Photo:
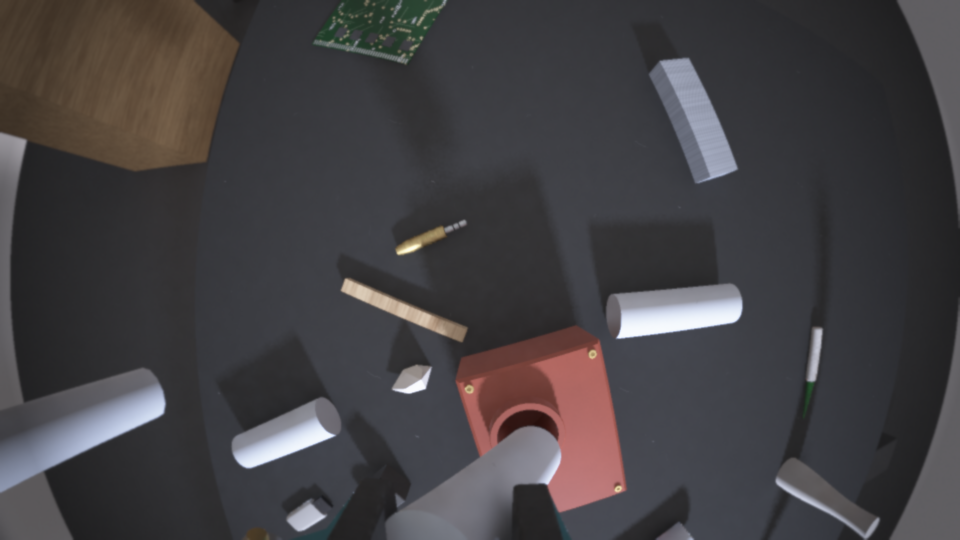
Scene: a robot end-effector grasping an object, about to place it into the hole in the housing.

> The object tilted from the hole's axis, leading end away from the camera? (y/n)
Yes
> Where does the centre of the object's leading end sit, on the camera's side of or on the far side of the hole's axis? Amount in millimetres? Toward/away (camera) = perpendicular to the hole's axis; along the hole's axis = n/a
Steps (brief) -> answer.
Leading end at [531, 454], hole at [528, 437]
Gap along the axis ≈ 15.0 mm
Pushed straight in, it lands at [528, 439]
Its miss has a component of 1.7 px away from the camera
Scale that way ≈ 1.79 px/mm
Offset = 1.7 / 1.79 = 0.9 mm
Answer: Far side, 0.9 mm
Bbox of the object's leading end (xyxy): [504, 426, 560, 480]
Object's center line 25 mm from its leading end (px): [514, 473]
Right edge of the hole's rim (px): [558, 429]
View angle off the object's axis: 23°
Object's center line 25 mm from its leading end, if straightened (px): [539, 484]
